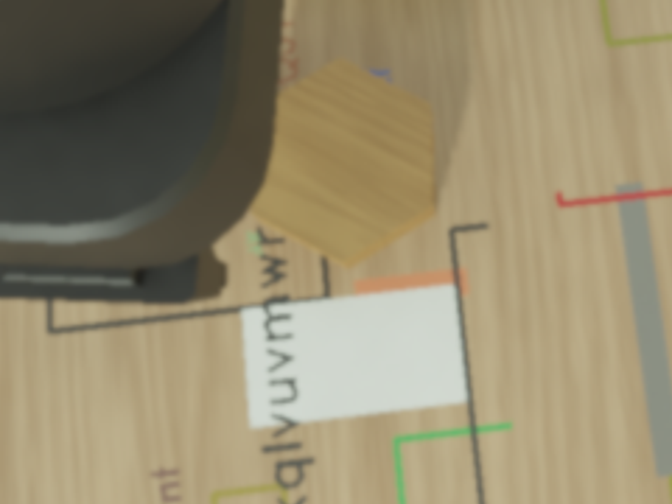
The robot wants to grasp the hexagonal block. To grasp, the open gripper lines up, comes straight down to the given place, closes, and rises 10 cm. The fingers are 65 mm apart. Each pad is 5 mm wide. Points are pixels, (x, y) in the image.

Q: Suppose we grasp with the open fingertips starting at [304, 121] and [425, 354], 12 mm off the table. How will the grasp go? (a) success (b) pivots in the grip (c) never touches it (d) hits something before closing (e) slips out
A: d
